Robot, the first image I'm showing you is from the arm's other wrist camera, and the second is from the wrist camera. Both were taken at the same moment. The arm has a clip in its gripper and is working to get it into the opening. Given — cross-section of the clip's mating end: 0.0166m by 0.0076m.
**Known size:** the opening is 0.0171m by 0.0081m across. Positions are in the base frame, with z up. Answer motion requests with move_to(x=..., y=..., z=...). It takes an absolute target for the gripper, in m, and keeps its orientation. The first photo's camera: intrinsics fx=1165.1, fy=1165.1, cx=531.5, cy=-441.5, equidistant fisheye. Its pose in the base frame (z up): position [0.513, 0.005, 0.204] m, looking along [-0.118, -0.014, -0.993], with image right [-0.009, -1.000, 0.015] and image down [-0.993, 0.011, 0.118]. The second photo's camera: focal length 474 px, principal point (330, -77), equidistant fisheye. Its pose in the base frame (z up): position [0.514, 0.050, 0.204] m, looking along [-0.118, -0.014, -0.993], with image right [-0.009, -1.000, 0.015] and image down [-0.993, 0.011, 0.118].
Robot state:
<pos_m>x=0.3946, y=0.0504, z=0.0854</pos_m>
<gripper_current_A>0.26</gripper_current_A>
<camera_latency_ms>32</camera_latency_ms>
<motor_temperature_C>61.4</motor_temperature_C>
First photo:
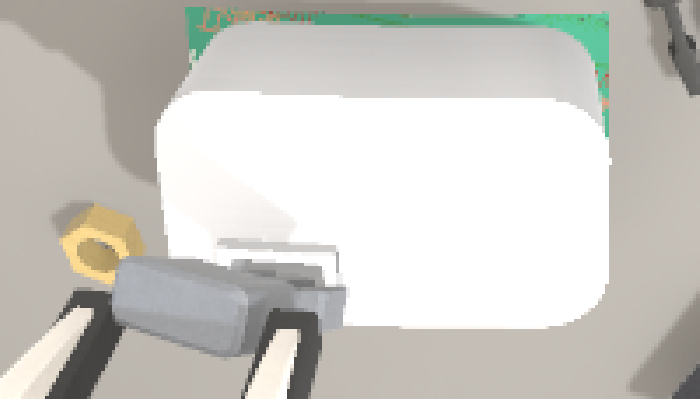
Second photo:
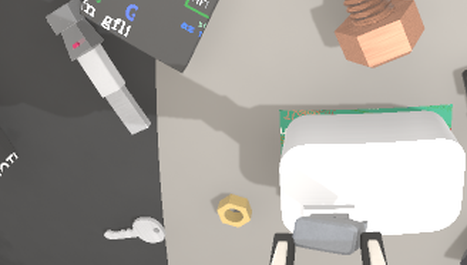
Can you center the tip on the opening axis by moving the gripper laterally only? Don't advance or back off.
move_to(x=0.3887, y=0.0579, z=0.0862)
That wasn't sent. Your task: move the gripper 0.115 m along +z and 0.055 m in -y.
move_to(x=0.3946, y=-0.0046, z=0.2004)
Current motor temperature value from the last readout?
61.4 C
